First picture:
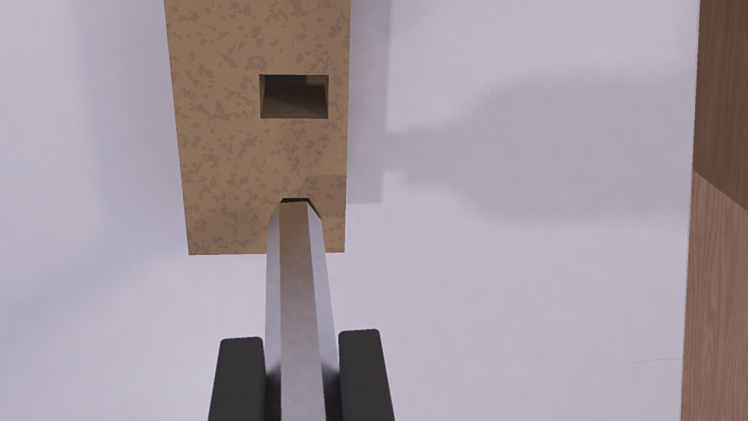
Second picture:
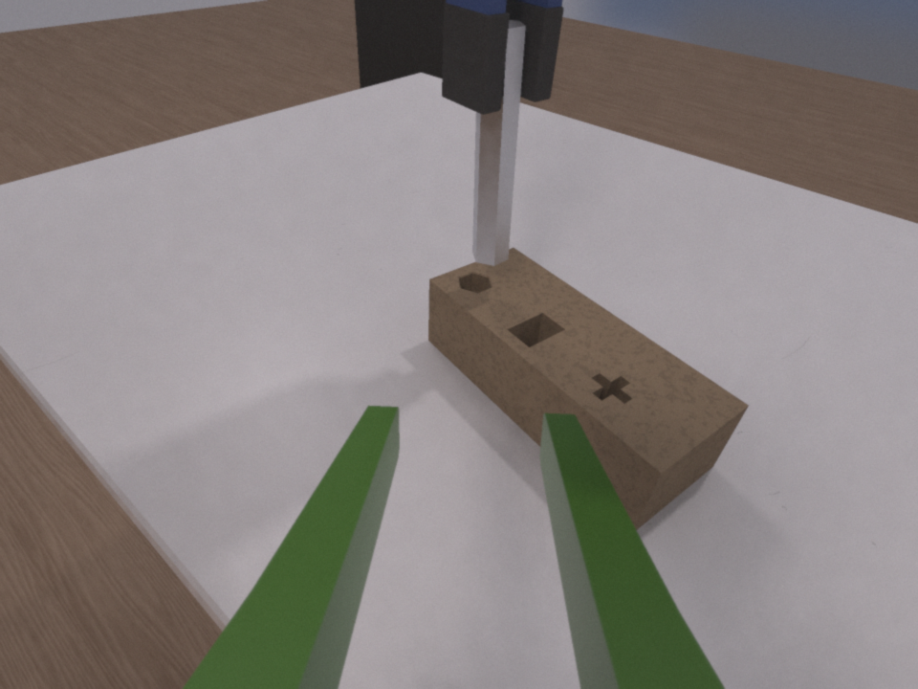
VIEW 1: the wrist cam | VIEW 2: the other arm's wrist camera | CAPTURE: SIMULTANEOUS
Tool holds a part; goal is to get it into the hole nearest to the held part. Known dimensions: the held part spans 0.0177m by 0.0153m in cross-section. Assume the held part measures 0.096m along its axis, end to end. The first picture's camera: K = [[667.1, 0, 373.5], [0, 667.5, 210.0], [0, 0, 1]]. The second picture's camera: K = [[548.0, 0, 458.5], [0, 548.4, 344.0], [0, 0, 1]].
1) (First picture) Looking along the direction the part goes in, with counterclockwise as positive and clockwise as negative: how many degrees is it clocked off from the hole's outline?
3°

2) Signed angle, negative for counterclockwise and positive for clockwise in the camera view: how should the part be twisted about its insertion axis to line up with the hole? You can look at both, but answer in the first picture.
3°

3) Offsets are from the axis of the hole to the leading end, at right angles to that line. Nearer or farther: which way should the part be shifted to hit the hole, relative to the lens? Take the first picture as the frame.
Farther

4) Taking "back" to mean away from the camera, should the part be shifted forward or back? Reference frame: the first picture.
back

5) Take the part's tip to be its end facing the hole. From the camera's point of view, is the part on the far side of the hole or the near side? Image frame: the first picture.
The near side

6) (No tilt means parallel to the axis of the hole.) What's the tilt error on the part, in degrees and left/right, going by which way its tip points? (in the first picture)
2° left

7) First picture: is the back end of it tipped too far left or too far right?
right

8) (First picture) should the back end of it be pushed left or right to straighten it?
left

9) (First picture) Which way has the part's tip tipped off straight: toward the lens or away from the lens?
Toward the lens, by 2°.

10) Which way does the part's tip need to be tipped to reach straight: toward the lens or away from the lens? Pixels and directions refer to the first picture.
Away from the lens, by 2°.
